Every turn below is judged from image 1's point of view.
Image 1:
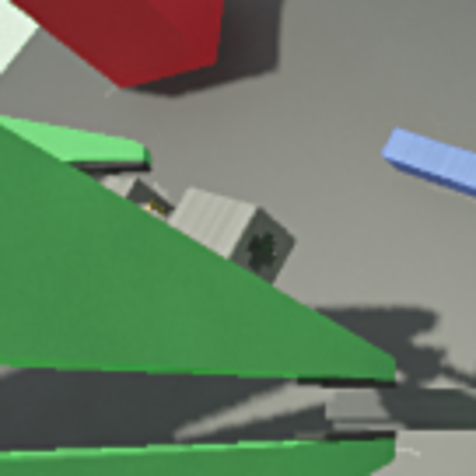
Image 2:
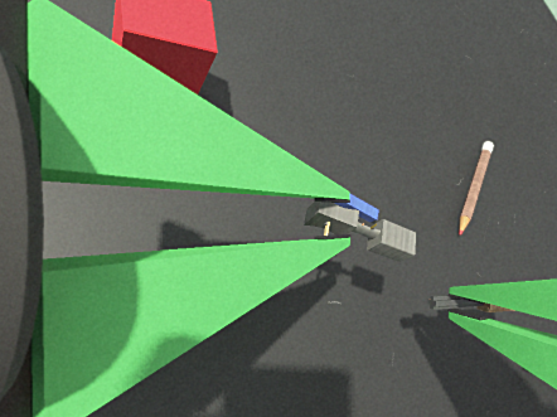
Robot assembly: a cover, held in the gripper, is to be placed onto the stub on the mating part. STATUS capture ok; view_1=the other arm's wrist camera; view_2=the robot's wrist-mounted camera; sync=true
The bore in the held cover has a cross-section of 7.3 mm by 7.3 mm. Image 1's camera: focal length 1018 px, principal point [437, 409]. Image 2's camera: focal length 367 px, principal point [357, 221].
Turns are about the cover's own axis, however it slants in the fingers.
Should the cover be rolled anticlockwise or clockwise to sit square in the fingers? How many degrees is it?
anticlockwise, 23°
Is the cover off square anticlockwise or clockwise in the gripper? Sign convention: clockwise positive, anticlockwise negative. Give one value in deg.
23
